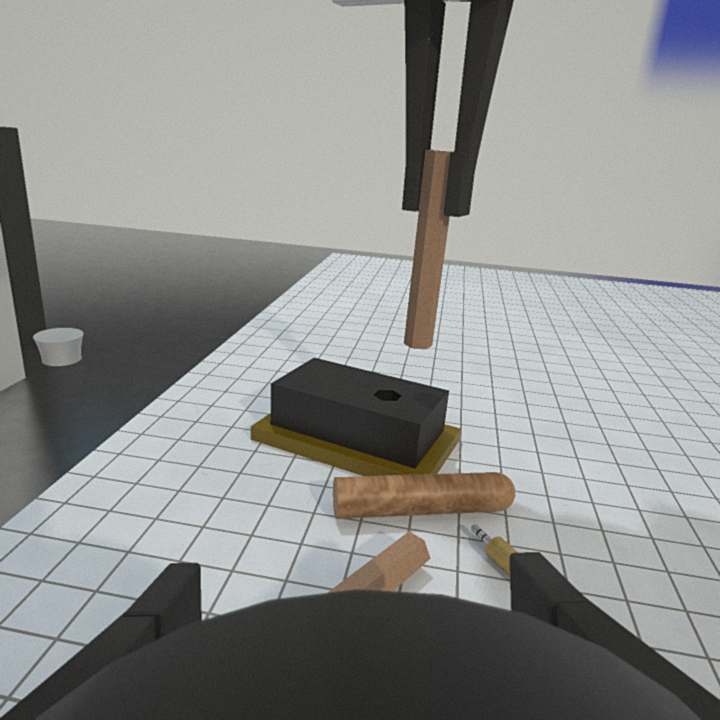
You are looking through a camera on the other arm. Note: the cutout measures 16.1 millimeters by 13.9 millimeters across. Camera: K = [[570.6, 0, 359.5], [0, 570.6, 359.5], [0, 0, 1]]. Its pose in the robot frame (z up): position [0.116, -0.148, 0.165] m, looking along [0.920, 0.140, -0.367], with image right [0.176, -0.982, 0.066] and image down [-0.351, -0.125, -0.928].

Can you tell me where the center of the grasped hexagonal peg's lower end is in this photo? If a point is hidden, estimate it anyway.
(417, 344)

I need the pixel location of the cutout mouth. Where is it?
(387, 395)

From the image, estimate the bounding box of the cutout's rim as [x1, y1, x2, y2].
[373, 389, 401, 401]

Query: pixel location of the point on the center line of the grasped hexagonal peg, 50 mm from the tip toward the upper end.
(429, 253)

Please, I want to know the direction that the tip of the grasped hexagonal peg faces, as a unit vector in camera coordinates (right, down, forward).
[-0.08, 0.92, 0.37]

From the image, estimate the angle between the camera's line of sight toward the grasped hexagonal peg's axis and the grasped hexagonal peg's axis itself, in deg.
70 deg

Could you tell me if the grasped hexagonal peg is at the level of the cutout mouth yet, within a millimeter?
No

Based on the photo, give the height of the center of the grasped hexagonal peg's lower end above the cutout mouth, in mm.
27 mm

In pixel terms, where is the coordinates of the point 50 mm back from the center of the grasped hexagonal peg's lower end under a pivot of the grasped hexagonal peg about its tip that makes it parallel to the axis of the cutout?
(428, 253)

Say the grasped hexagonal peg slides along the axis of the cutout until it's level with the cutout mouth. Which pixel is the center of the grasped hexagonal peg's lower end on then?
(413, 389)

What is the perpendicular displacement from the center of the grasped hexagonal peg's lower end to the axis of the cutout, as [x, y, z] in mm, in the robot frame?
[-12.7, 12.8, 0.0]

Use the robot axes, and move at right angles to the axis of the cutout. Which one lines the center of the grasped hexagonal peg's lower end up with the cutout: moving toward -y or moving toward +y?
+y

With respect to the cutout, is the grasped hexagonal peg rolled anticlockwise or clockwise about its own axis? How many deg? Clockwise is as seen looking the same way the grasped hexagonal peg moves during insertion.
Clockwise, 5 deg

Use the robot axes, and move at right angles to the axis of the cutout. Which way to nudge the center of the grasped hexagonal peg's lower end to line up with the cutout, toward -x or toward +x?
-x

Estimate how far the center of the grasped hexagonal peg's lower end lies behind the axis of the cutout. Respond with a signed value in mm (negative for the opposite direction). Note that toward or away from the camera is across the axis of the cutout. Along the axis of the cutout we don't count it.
12

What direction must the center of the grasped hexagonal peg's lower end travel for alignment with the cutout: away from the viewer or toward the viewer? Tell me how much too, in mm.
Toward, 12 mm

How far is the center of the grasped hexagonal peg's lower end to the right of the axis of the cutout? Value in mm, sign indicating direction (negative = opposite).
14

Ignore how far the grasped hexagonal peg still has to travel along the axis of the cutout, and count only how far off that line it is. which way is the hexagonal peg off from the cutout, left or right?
right
